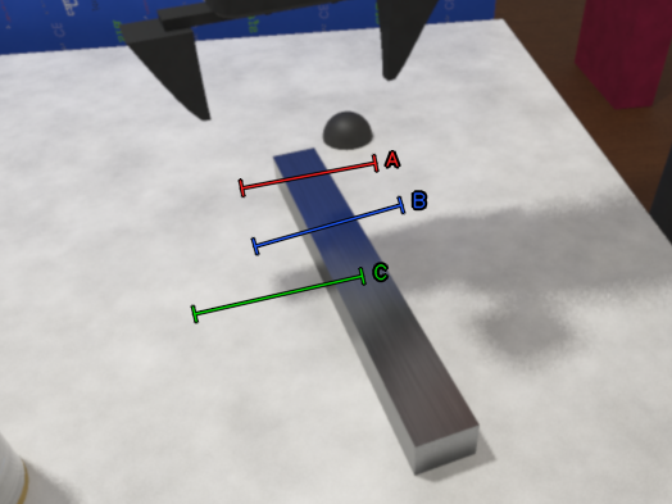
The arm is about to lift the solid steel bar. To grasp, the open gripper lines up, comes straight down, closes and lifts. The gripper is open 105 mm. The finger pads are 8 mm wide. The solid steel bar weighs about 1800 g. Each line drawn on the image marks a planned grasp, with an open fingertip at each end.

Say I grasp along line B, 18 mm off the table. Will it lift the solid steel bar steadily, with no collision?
No
